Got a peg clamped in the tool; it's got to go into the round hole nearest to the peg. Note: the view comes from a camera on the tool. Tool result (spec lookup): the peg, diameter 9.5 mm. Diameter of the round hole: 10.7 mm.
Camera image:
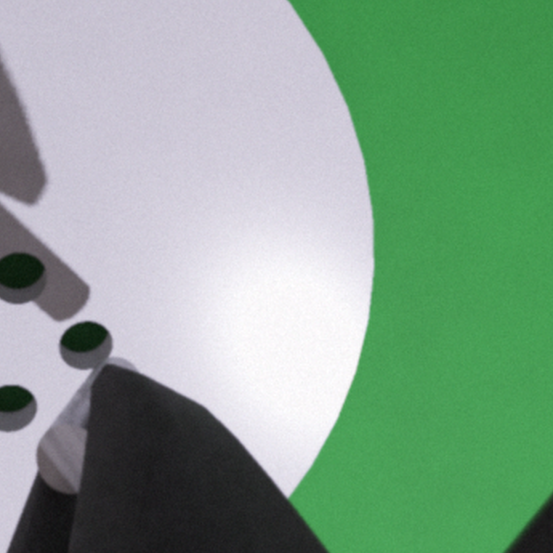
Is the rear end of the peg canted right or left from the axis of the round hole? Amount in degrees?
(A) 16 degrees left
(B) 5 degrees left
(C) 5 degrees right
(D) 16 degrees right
A

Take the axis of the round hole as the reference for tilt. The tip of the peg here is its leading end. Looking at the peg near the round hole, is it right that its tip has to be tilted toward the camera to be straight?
Yes

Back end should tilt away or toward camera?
away
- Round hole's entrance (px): (86, 345)
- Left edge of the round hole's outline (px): (59, 352)
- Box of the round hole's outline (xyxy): [58, 320, 113, 370]
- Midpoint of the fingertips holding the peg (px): (109, 432)
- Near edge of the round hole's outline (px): (80, 321)
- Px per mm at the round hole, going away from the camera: 4.6
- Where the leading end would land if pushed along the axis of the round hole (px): (105, 341)
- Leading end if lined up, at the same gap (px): (94, 387)
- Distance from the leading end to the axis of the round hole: 3.9 mm
